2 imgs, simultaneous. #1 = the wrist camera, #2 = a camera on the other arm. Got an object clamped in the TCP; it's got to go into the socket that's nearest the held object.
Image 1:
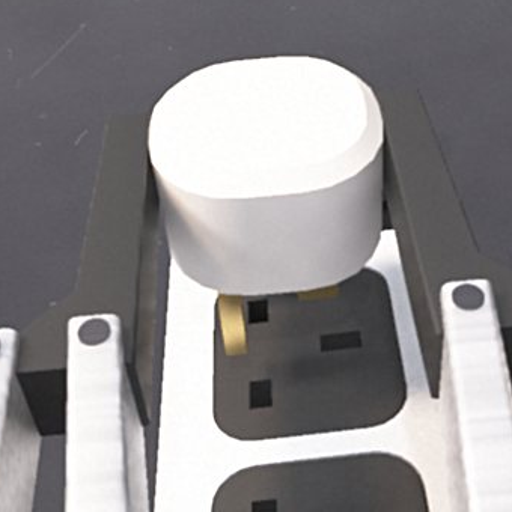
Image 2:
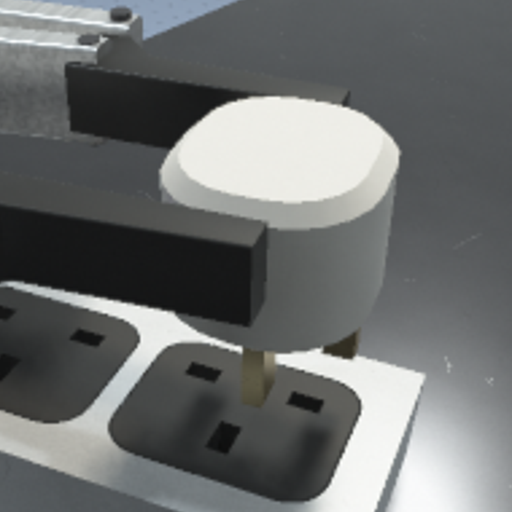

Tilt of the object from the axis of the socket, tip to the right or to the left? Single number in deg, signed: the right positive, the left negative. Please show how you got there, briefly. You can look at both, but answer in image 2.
Tip at (270, 369)
30 mm back along its center line: (277, 238)
If it were straight, that would be at (287, 234)
The difference has a component of 10.0 px to the left
At about 5.8 px/mm, that's 10.0 / 5.8 = 1.7 mm
Its top leans asin(1.7 / 30) = 3° that way, so its tip points to the right
Answer: 3
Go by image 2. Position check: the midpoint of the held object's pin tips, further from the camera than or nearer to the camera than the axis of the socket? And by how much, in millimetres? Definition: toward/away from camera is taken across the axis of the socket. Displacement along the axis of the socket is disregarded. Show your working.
Image 2: tip at (270, 369), socket at (237, 414)
Image 1: tip at (281, 296), socket at (304, 345)
Let g be the gap along the axis, d the offset away from image 2's camera, and s the offset to the right in image 2
s ≈ 5.3 mm
In image 2 it looks 9.2 mm out along the axis: 0.76 g + 0.65 d - 0.01 s = 9.2
In image 1 it looks -3.0 mm across the axis (right is positive): -0.98 d - 0.2 s = -3.0
Solving: g = 10.5 mm, d = 2.0 mm
Answer: further, 2.0 mm
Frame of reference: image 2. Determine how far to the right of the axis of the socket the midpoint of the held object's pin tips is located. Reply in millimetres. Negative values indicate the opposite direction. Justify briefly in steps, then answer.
Tip at (270, 369), socket at (237, 414)
Gap along the axis ≈ 10.5 mm
Pushed straight in, it lands at (265, 411)
Its miss has a component of 27.2 px to the right
Scale that way ≈ 5.11 px/mm
Offset = 27.2 / 5.11 = 5.3 mm
Answer: 5.3
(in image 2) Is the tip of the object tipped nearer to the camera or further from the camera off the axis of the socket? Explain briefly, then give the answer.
If it were straight, the object would be seen about 52° from end-on
It's seen about 49° from end-on
Its top leans 52 - 49 = 3° nearer to the camera, so its tip points further from the camera
Answer: further
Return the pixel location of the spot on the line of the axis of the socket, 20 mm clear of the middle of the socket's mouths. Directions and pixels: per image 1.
(292, 277)
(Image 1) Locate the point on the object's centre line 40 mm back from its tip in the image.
(267, 146)
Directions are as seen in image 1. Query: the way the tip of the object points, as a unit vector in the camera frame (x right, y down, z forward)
[0.06, 0.76, 0.65]
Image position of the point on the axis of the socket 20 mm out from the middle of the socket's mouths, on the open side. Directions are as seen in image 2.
(246, 332)
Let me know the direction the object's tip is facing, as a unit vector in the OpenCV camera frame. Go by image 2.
[0.03, 0.78, 0.62]
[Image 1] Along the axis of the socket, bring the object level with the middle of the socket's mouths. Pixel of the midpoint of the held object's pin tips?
(287, 330)
